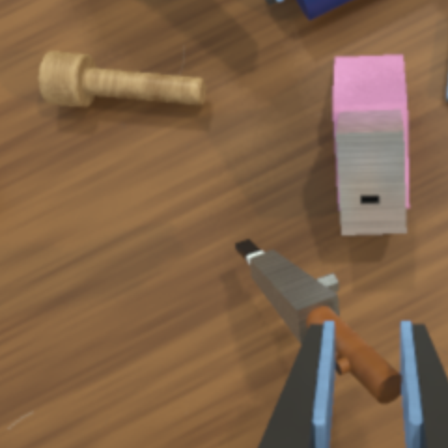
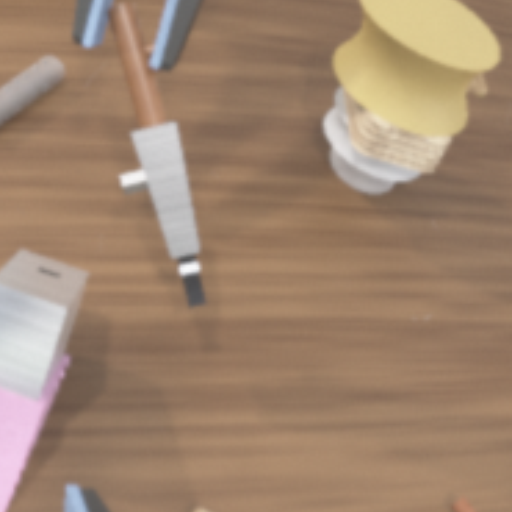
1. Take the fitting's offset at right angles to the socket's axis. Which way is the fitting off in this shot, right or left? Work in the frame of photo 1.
It's off to the left.

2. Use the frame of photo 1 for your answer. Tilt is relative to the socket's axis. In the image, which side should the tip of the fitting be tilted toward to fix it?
Right

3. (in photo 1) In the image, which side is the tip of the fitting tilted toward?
Left

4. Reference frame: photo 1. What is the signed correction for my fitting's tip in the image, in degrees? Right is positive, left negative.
33°

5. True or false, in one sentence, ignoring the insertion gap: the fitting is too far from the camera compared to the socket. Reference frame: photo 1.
True, it is too far from the camera.

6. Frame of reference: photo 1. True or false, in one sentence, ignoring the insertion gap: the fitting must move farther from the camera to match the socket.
False, it must not move farther from the camera.
